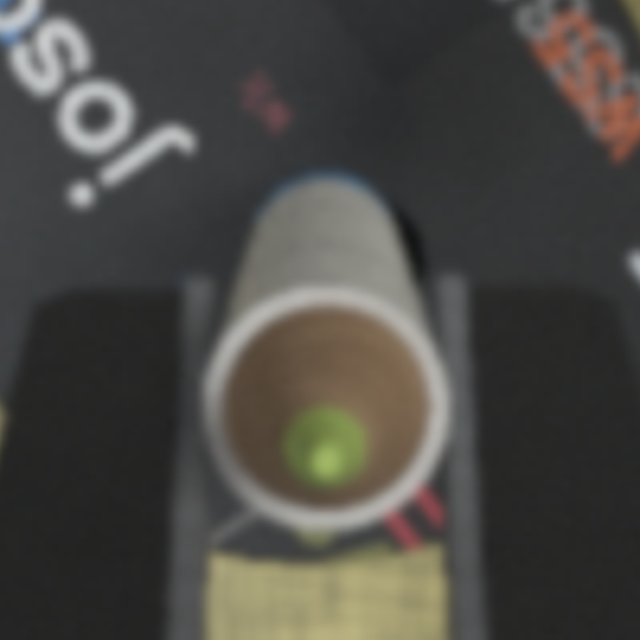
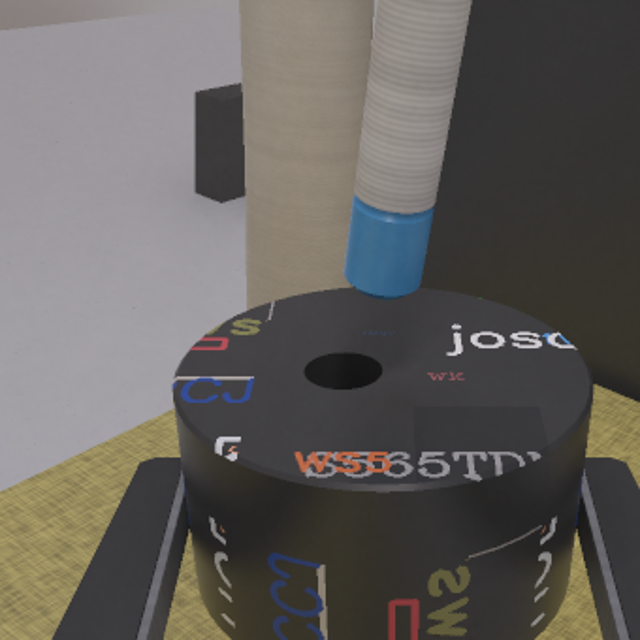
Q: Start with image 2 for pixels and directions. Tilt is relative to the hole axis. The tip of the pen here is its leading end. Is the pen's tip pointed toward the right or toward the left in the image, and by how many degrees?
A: Toward the left, 8°

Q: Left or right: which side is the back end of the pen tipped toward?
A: Right

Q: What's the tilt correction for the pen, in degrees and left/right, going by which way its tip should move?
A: 8° right

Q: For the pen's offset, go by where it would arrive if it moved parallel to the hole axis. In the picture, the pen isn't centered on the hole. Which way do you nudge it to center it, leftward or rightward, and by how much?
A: Leftward, 4.0 mm

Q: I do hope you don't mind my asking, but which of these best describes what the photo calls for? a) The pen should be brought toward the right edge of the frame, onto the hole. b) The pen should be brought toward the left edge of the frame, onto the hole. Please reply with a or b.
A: b

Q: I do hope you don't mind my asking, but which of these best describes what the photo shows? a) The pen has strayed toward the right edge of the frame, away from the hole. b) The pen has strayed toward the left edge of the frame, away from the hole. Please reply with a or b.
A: a

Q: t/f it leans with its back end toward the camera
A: true

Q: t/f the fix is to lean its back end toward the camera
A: false

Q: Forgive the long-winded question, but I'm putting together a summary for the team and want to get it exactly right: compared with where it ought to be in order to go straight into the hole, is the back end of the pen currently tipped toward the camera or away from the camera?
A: Toward

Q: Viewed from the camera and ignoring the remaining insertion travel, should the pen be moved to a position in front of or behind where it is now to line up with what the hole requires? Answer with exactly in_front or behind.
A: behind
